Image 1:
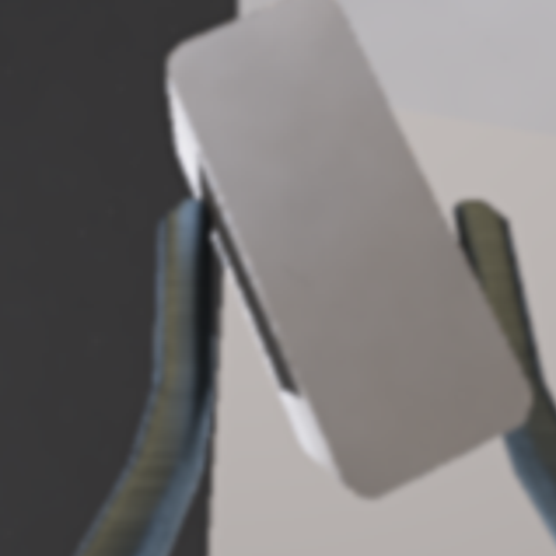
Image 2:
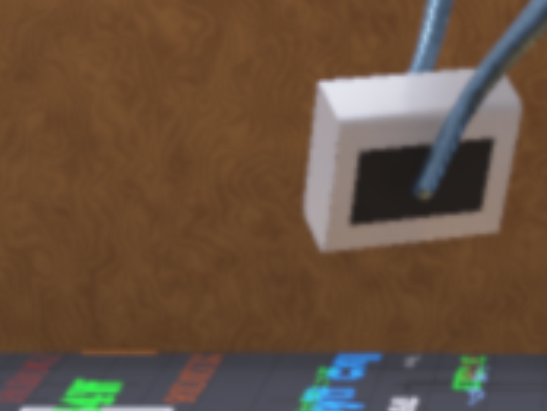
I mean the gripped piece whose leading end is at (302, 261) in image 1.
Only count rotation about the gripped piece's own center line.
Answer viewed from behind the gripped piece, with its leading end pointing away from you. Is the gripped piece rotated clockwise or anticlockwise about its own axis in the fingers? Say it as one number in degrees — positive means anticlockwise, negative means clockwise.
24
